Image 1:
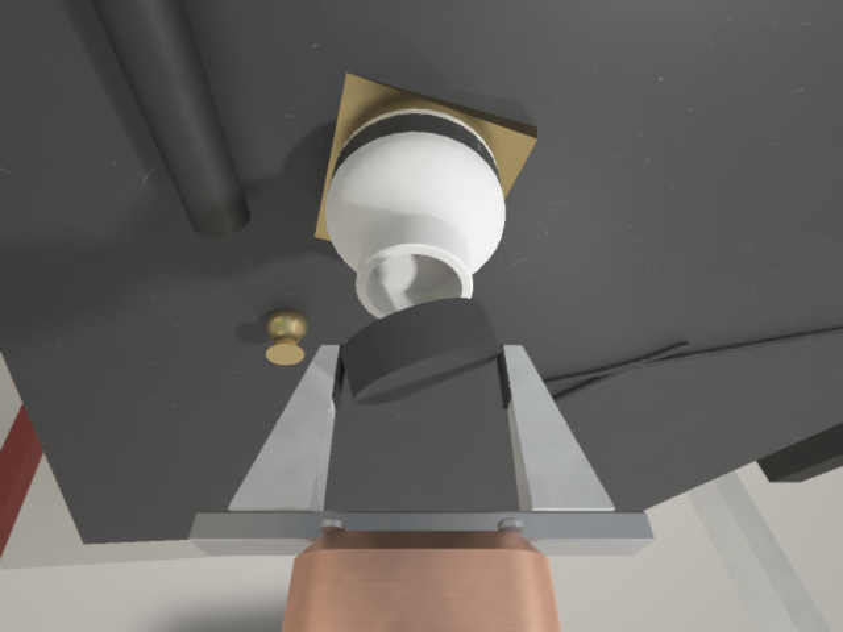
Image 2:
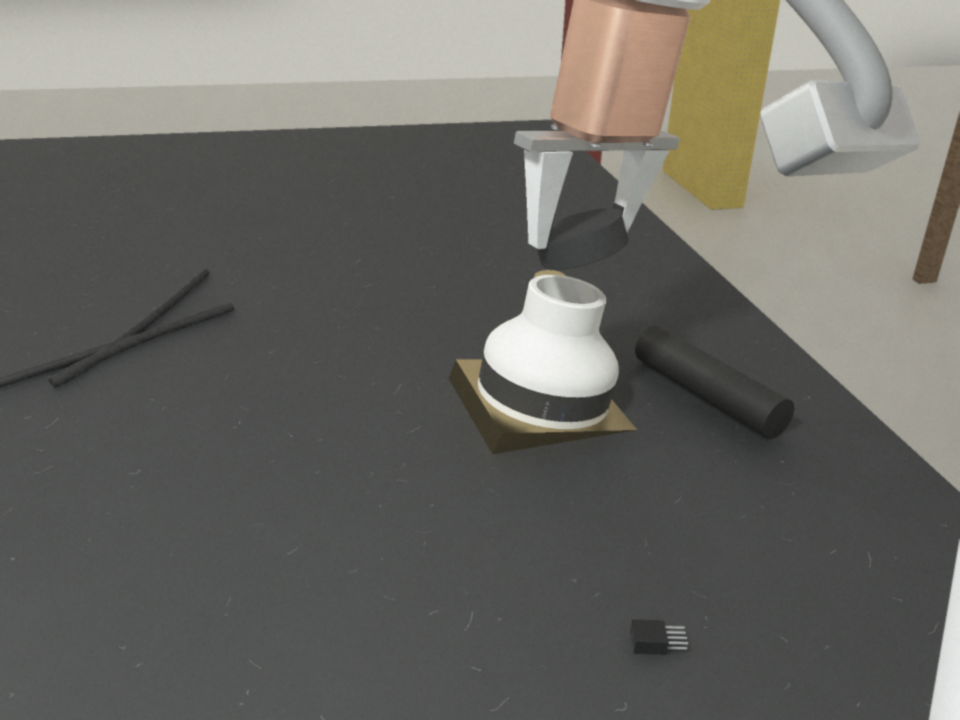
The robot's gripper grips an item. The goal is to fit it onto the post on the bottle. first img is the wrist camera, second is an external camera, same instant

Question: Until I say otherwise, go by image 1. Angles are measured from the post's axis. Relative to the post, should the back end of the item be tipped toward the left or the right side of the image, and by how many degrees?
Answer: Toward the left side, 19 degrees
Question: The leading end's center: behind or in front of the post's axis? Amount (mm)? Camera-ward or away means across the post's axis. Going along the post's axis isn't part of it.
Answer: in front, 5.0 mm
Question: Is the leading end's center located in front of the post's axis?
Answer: yes
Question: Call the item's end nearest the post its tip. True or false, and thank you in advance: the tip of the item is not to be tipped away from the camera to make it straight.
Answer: False
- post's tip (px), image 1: [414, 291]
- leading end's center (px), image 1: [414, 333]
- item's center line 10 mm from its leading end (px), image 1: [425, 365]
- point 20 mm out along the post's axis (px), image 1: [413, 337]
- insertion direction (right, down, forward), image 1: [0.00, -0.74, 0.67]
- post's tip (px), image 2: [567, 290]
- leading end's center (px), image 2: [584, 251]
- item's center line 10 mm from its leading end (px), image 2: [579, 232]
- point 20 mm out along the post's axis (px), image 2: [576, 252]
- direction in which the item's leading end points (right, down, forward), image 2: [0.30, 0.89, 0.35]
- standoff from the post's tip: 22.3 mm
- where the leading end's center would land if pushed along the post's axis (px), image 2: [574, 294]
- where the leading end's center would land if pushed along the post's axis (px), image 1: [414, 280]
